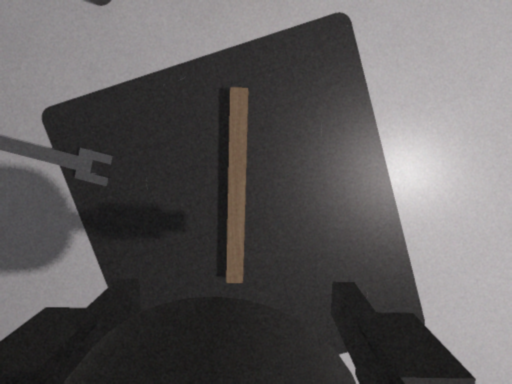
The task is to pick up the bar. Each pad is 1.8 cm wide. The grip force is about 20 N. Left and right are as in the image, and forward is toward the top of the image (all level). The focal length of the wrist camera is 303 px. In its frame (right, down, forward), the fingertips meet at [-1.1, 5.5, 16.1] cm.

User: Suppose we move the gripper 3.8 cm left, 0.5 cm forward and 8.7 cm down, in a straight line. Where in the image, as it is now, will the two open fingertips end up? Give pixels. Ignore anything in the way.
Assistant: [134, 237] and [258, 239]

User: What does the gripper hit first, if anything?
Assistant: Nothing

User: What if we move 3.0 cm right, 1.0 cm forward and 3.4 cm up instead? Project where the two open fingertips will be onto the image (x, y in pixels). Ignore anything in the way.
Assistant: [181, 310] and [424, 314]

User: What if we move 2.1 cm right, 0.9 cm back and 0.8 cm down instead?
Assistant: [184, 301] and [364, 304]
